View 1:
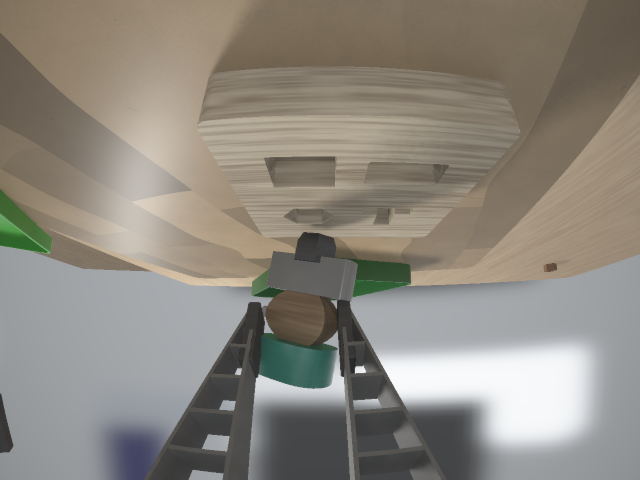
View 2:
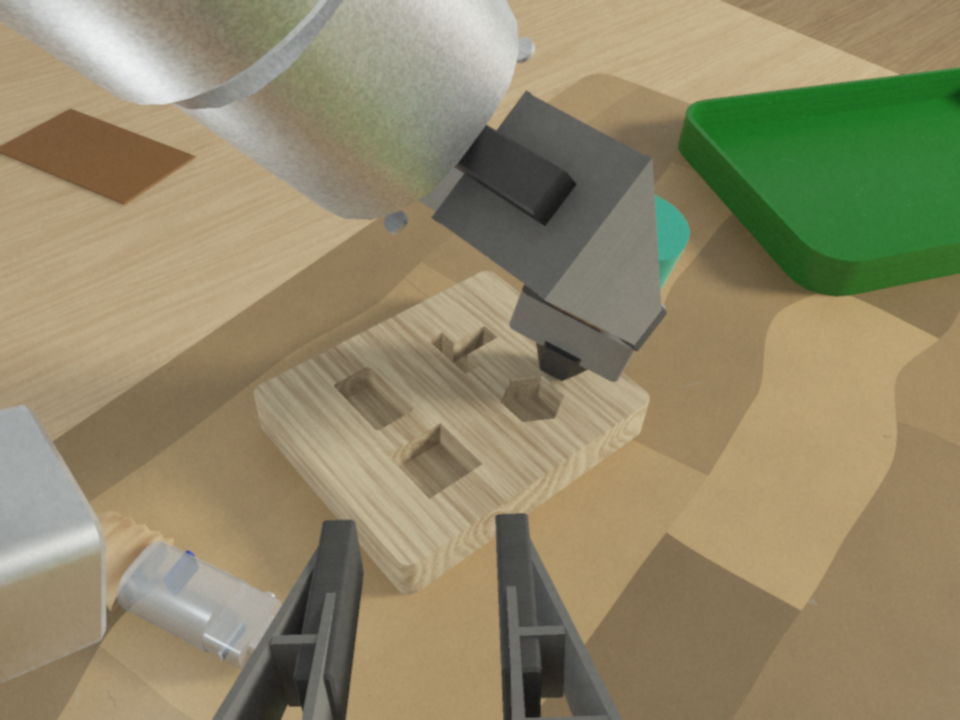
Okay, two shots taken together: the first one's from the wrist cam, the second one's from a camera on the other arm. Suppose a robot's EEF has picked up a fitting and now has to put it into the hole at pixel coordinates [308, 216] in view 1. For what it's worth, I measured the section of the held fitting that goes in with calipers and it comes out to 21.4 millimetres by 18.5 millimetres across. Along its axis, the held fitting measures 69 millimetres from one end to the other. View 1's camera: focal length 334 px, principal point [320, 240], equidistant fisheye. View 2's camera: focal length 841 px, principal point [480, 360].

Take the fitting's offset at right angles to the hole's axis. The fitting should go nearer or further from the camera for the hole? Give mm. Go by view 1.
Nearer, 15.8 mm.
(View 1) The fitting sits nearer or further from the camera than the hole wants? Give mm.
Further, 15.8 mm.
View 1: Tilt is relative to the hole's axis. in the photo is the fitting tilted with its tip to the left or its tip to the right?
right
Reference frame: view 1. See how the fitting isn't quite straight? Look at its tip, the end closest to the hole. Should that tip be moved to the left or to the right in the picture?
Left
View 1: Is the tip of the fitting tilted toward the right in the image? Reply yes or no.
yes
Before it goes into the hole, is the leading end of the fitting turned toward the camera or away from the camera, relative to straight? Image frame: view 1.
toward
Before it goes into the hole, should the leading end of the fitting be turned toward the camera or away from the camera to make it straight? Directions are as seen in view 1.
away
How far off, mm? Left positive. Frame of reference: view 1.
-4.5 mm
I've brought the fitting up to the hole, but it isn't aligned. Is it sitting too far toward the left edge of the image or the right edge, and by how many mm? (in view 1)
The right edge, 4.5 mm
